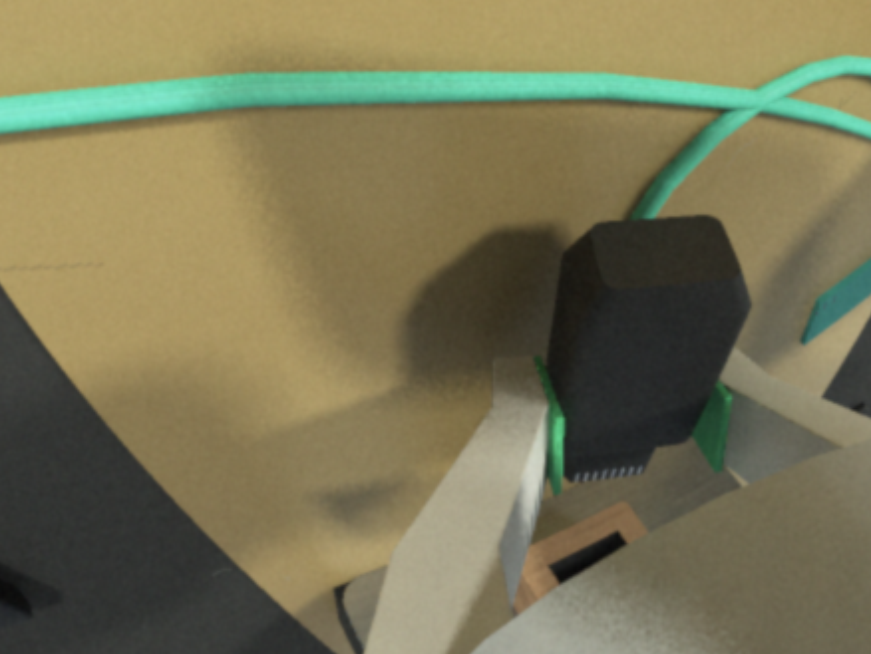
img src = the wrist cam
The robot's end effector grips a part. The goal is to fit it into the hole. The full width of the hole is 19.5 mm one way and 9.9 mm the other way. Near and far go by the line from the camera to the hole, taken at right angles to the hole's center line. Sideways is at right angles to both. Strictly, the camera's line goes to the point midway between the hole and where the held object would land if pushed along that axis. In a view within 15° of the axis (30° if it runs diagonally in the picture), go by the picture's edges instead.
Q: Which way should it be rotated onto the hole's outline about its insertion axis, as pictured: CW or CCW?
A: CCW
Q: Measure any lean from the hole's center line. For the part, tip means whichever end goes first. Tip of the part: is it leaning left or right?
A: Right.
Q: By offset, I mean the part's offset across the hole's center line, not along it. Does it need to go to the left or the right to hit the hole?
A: right
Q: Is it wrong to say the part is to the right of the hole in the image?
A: Yes
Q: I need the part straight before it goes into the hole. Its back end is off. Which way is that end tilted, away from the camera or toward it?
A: Toward the camera.
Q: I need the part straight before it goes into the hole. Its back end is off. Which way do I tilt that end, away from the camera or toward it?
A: Away from the camera.
